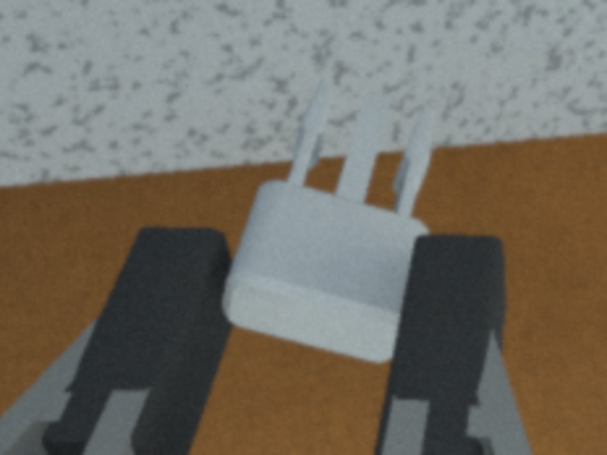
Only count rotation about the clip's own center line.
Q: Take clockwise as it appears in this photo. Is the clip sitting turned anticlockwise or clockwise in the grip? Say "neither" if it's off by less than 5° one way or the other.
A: clockwise
